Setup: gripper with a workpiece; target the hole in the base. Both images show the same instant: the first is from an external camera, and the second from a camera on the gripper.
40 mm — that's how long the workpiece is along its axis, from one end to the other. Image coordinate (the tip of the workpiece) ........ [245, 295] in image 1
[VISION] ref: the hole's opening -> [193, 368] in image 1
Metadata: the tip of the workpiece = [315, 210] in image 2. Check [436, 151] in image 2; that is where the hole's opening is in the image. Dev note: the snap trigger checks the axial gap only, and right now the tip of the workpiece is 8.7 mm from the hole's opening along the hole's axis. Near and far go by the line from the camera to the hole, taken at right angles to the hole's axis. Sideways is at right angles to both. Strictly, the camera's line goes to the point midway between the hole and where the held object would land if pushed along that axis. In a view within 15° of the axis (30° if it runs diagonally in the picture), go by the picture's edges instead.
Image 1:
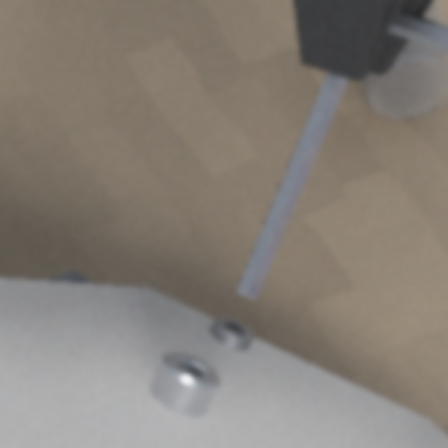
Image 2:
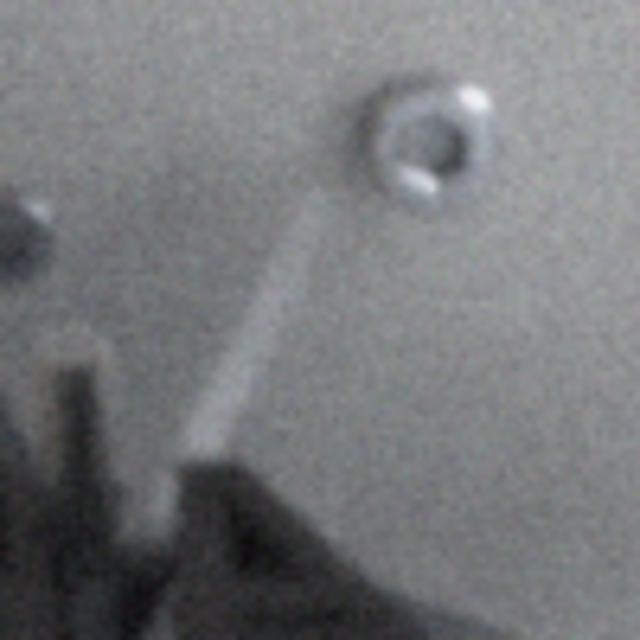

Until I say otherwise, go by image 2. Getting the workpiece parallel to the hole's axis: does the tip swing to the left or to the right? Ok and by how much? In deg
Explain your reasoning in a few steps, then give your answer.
Tip at [315, 210]
30 mm back along its center line: [151, 538]
If it were straight, that would be at [395, 420]
The difference has a component of 276.1 px to the left
At about 24.67 px/mm, that's 276.1 / 24.67 = 11.2 mm
Its rear end leans asin(11.2 / 30) = 22° that way, so its tip points to the right
Answer: 22 degrees left
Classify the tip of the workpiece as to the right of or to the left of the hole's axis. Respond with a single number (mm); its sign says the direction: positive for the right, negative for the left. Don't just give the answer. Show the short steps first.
Tip at [315, 210], hole at [436, 151]
Gap along the axis ≈ 8.7 mm
Pushed straight in, it lands at [299, 169]
Its miss has a component of 130.1 px to the left
Scale that way ≈ 17.26 px/mm
Offset = 130.1 / 17.26 = 7.5 mm
Answer: -7.5
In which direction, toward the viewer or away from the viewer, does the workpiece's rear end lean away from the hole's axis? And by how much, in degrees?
2 degrees away
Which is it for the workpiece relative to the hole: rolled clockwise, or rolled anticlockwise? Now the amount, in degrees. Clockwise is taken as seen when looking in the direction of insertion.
Hard to tell from this view: somewhere between 25 degrees clockwise and 4 degrees anticlockwise. I'd look again from closer, or from another side.
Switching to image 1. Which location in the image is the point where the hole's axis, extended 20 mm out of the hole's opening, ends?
[262, 232]
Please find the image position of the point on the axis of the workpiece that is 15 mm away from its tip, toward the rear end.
[291, 183]
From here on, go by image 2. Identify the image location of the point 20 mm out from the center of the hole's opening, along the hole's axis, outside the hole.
[503, 254]
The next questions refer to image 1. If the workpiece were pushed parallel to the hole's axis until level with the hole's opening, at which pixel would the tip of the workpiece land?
[216, 352]
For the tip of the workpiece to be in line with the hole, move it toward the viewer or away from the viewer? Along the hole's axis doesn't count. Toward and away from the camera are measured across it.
Toward
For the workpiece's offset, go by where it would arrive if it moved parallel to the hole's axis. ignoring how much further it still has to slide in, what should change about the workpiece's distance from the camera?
make it closer
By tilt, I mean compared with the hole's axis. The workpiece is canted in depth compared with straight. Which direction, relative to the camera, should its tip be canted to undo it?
Away from the camera
